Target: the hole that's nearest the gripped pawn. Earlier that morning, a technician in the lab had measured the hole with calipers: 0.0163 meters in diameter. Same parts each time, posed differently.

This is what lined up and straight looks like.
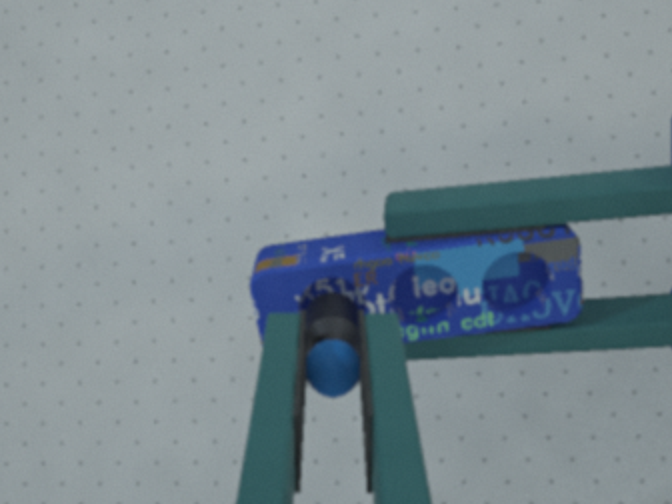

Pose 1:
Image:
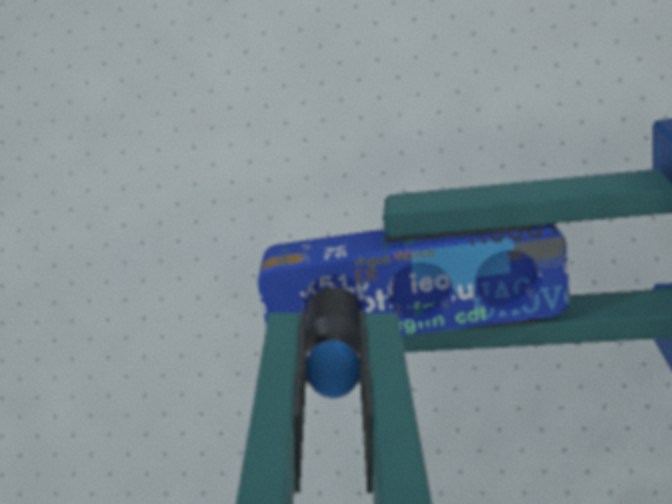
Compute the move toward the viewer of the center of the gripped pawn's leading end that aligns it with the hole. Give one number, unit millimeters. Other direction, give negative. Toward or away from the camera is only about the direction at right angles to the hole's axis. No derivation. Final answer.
-6
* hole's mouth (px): (335, 303)

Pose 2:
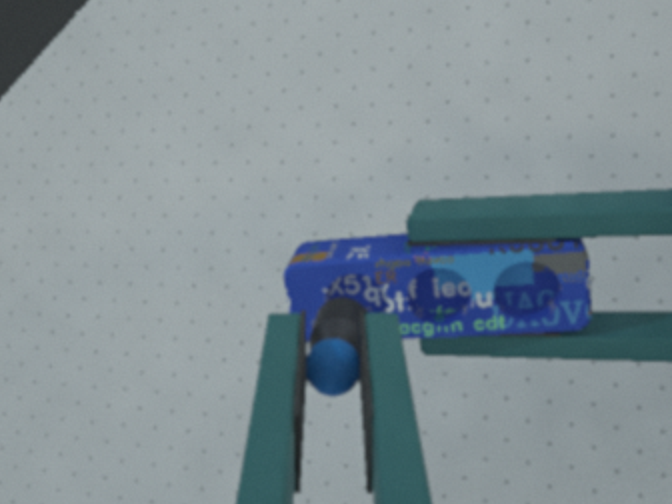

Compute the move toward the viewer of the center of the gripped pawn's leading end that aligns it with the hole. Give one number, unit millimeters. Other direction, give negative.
-6
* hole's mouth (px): (355, 302)

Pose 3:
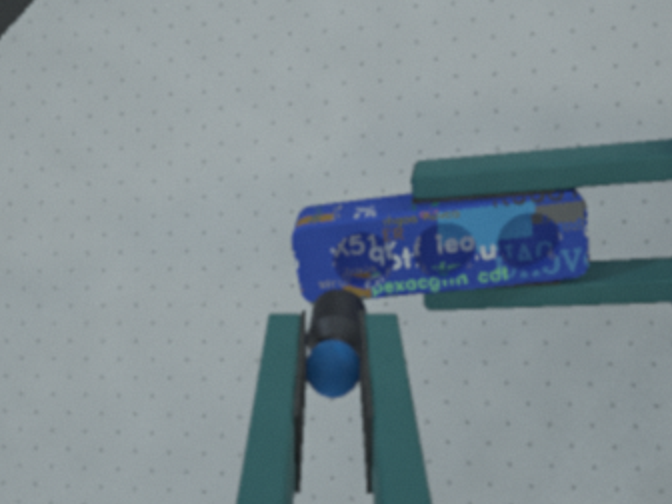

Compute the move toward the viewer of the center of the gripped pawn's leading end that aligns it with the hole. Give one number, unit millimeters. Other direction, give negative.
1
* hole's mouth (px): (363, 260)

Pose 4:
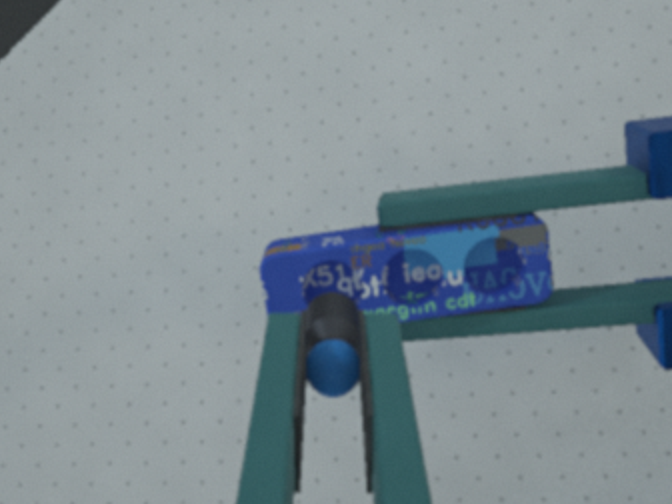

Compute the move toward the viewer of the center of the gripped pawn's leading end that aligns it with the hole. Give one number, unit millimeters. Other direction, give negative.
-2
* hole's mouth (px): (332, 289)

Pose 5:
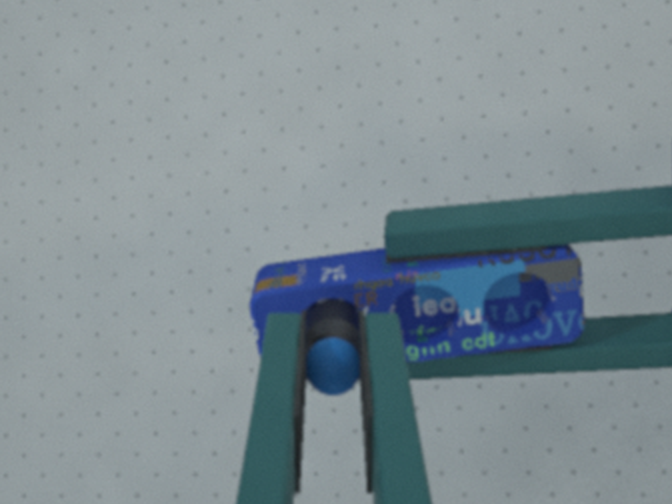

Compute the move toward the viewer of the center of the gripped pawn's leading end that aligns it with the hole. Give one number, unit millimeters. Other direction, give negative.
-2
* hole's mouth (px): (332, 329)

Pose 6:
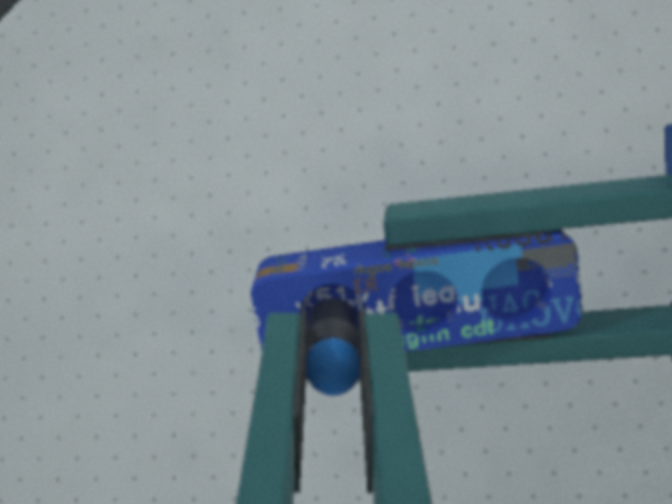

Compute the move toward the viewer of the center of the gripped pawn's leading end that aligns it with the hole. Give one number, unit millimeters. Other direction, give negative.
0
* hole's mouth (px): (332, 315)
